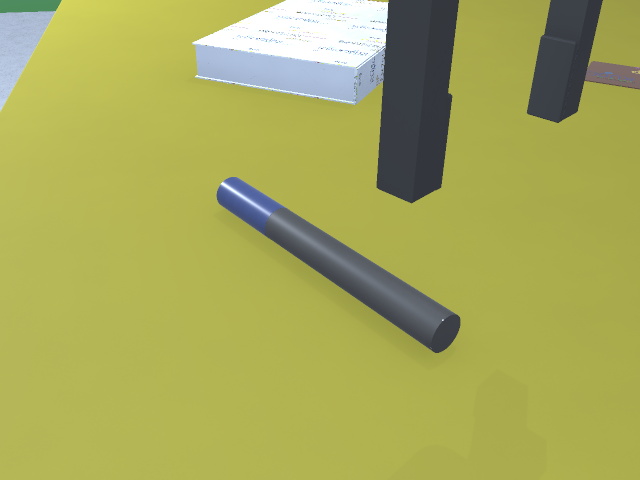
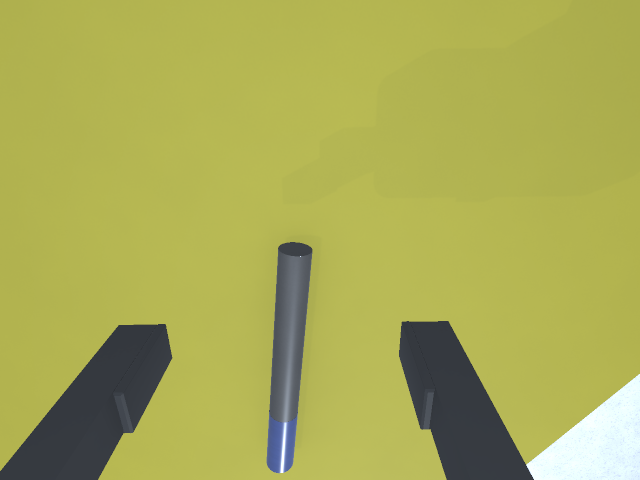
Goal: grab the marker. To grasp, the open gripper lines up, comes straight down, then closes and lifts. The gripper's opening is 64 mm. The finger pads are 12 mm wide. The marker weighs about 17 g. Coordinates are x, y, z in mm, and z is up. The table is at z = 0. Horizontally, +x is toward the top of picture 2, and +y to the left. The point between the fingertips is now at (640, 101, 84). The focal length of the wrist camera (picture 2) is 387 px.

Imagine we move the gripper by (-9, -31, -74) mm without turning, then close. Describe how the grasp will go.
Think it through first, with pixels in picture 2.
Open fingertips: (295, 256) and (433, 254)
Their height above the table: 9 mm
Way in: a finger hits the marker at (293, 272).
Answer: A finger hits the marker on the way in.

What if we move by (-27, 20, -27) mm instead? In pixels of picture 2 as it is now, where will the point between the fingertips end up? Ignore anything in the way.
(239, 355)

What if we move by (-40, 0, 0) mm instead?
(289, 444)
